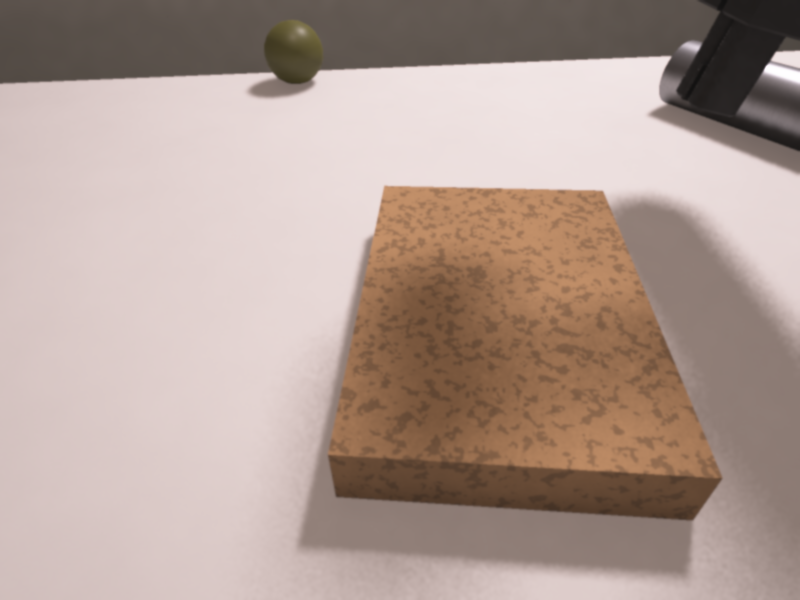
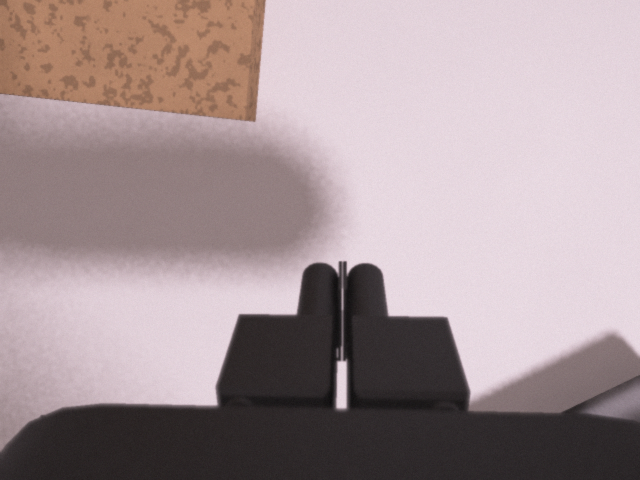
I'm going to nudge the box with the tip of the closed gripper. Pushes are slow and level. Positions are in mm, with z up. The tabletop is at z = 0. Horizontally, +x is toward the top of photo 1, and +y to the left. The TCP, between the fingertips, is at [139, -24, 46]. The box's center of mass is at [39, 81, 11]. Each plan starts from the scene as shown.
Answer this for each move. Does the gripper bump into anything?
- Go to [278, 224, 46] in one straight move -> No
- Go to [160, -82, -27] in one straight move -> Yes
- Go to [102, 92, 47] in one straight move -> No
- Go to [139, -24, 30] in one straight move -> No
